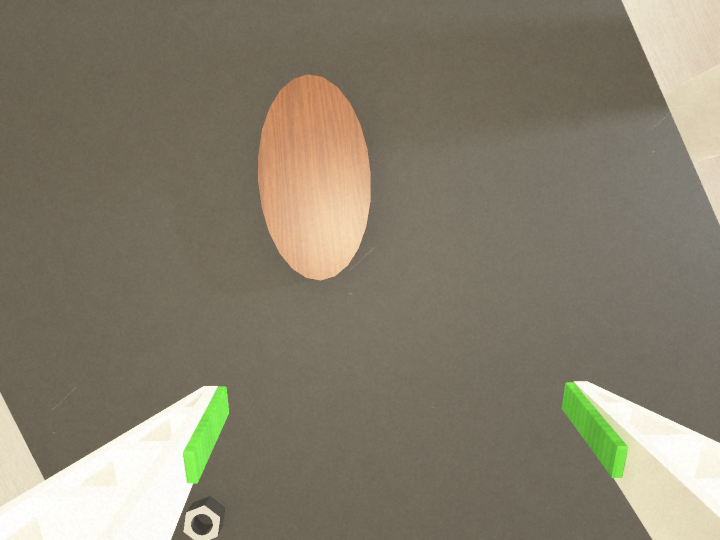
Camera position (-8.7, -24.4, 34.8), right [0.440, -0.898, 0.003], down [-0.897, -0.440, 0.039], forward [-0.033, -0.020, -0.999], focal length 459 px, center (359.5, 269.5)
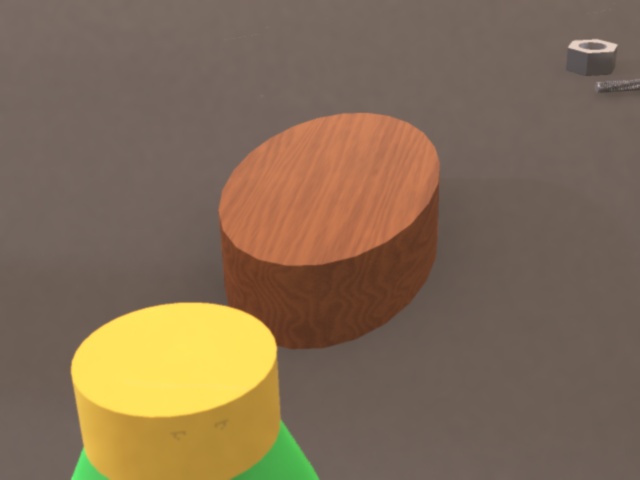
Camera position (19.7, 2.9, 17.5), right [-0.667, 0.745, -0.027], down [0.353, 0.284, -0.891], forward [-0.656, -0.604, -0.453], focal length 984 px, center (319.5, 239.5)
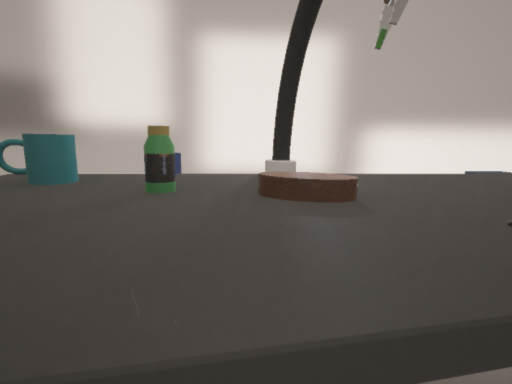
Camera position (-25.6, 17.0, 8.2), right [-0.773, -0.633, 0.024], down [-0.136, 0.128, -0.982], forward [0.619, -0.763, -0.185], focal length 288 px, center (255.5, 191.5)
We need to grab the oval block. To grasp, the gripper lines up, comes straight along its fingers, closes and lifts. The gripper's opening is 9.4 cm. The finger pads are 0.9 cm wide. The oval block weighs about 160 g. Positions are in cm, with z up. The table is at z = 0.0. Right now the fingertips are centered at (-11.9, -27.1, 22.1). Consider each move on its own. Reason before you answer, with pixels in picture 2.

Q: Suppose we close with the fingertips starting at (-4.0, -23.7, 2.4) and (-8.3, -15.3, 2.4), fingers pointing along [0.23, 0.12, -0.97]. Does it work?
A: Open fingertips: (228, 177) and (469, 197)
Their height above the table: 2.4 cm
Way in: clear.
The fingers overlap it by 0.8 cm from their tips.
Width at the pads: 7.6 cm
Once gripped, the pads press on it about 5° from head-on.
Weight: about 160 g
Center of mass: (334, 213)
The pads can hold that.
Answer: Yes.

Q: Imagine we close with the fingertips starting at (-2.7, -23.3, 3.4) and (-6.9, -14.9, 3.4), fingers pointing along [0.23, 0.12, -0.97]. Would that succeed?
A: Open fingertips: (207, 166) and (458, 186)
Their height above the table: 3.4 cm
Way in: clear.
Between the pads: nothing. They close 0.2 cm short of it.
Answer: No
